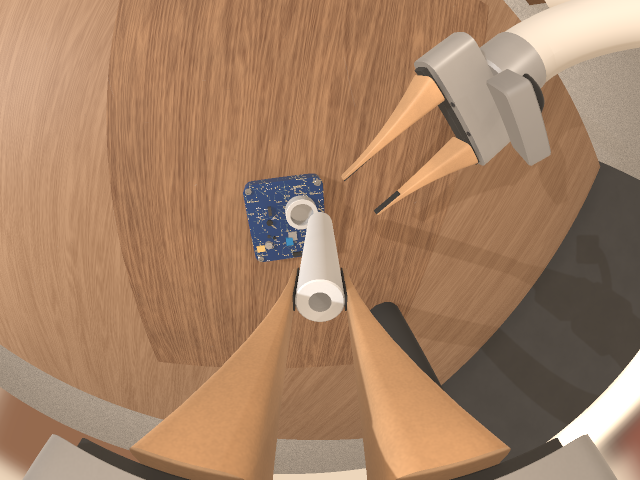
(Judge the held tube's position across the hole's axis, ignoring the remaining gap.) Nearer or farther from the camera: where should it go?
nearer
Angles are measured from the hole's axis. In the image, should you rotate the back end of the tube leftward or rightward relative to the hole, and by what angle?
Rightward, 6°
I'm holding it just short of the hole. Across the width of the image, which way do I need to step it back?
To the left.
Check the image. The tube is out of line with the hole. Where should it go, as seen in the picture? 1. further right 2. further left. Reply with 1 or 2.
2
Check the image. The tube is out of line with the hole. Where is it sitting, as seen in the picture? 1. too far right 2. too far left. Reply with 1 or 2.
1
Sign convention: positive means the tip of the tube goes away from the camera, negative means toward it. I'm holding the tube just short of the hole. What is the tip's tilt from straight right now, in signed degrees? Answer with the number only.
13
